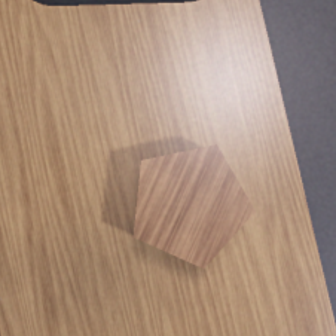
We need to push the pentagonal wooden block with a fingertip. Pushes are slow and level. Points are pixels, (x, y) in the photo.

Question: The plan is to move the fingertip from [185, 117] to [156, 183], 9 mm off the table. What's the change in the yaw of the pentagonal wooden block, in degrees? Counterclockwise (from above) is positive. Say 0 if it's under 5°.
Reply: 27
